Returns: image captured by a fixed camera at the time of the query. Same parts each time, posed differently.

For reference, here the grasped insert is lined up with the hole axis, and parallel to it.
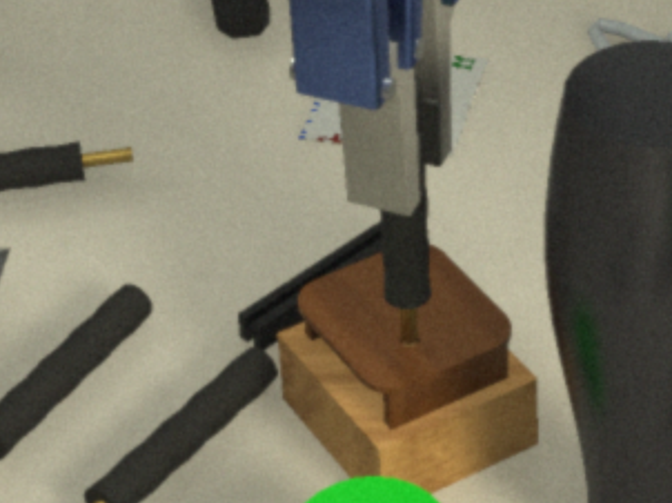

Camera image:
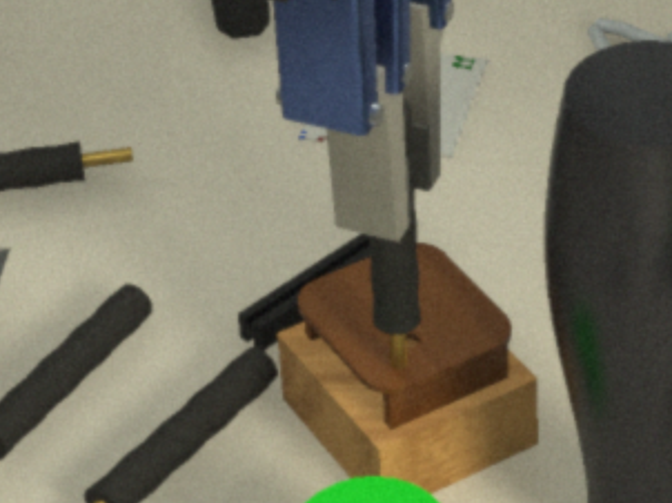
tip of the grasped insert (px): [398, 363]
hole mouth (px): [409, 340]

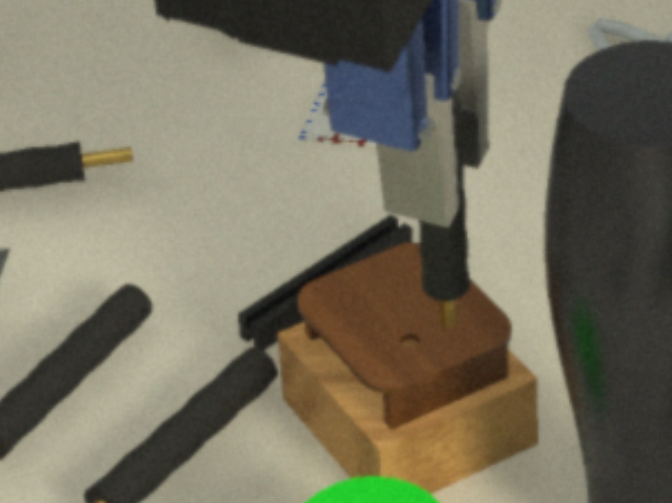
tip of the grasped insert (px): [448, 322]
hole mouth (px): [409, 340]

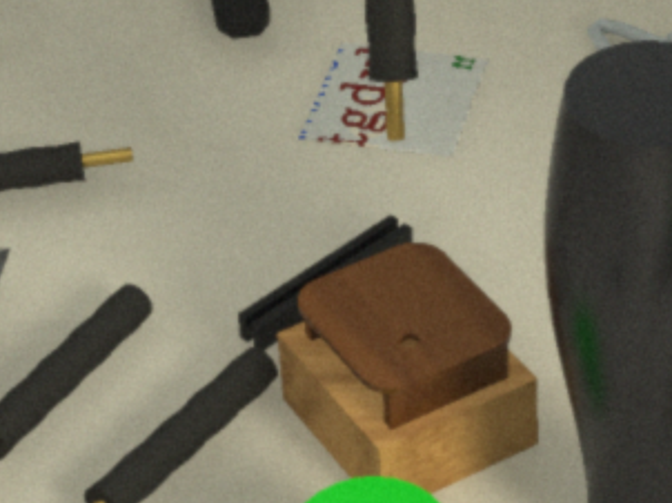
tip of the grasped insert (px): [396, 139]
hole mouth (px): [409, 340]

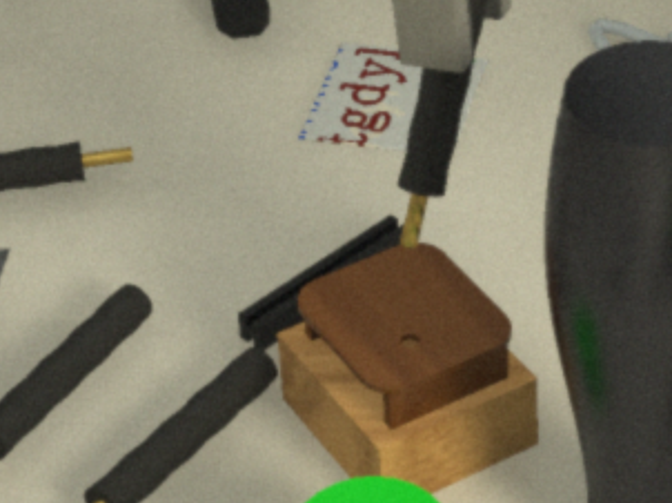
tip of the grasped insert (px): [408, 244]
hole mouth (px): [409, 340]

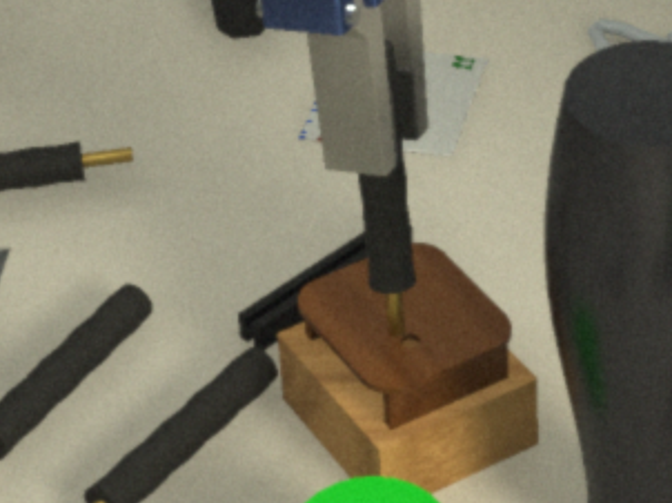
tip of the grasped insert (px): [397, 333]
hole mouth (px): [409, 340]

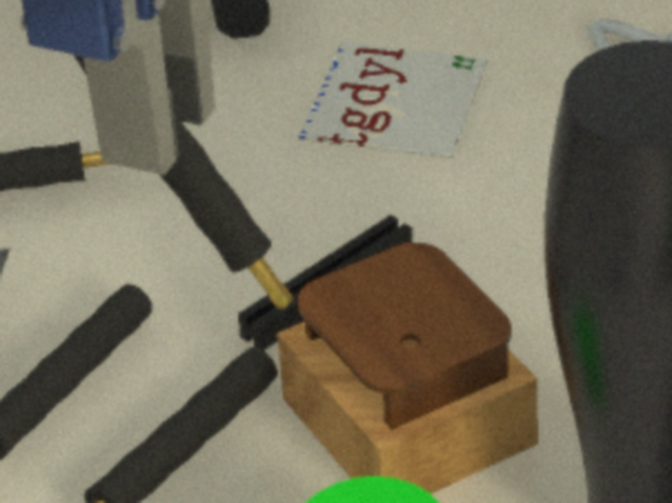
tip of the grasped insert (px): [285, 303]
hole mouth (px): [409, 340]

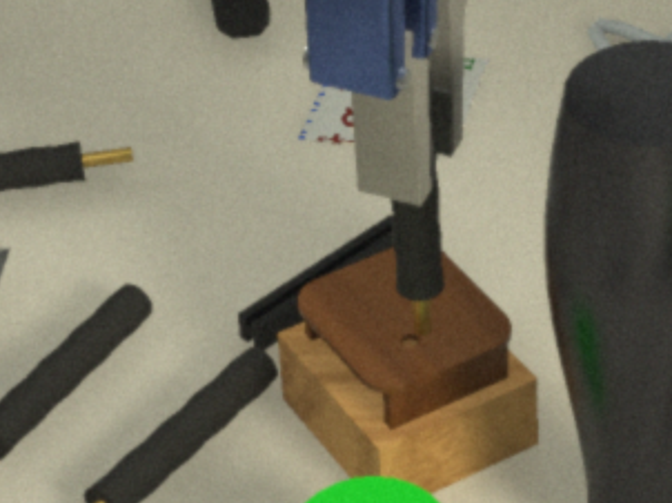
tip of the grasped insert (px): [423, 330]
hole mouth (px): [409, 340]
